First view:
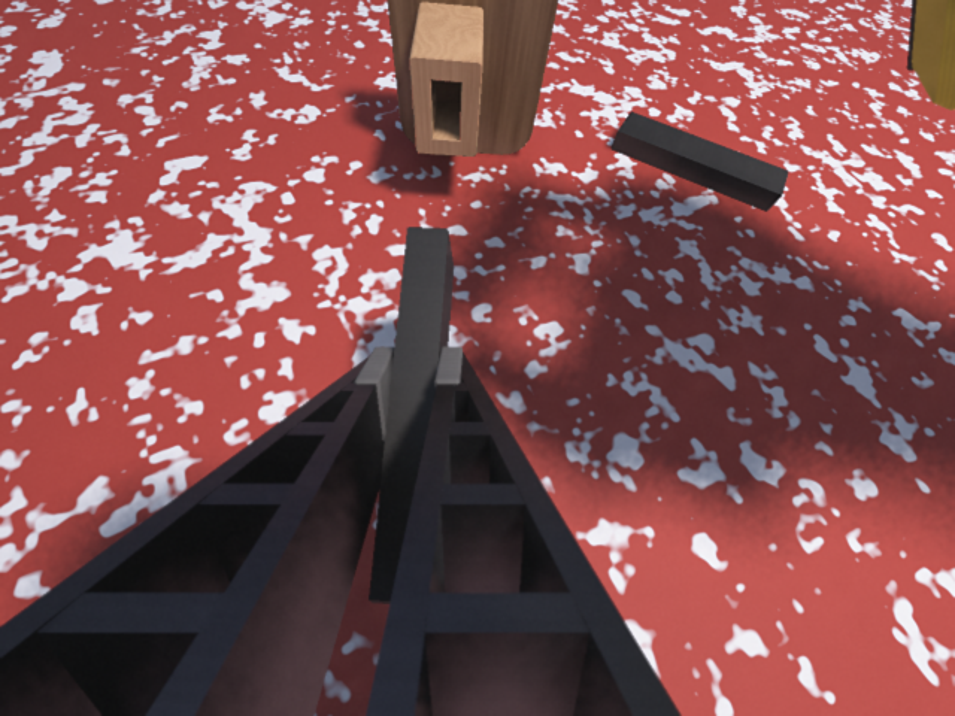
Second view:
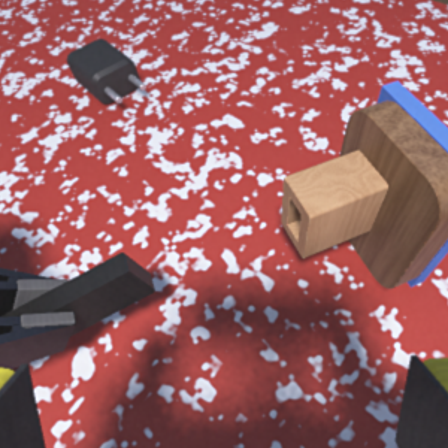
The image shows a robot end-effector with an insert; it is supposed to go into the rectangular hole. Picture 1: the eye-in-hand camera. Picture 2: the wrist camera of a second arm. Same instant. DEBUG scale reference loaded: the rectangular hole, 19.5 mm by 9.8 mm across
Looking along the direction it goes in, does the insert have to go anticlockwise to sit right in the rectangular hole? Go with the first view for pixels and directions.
No
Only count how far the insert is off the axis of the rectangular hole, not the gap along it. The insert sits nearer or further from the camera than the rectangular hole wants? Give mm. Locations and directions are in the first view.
Nearer, 5.3 mm.
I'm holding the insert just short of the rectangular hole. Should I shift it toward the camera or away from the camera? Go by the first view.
I should shift it away from the camera.
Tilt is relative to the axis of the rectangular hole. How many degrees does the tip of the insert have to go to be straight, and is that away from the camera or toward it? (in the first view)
14.4°, away from the camera
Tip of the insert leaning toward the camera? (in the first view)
Yes
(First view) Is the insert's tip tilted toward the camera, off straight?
Yes.
